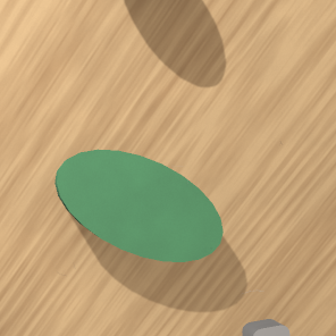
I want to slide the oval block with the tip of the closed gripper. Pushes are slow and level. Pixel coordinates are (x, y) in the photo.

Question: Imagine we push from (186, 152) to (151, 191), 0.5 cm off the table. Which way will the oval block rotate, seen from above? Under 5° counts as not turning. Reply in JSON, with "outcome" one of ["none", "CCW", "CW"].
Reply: {"outcome": "none"}
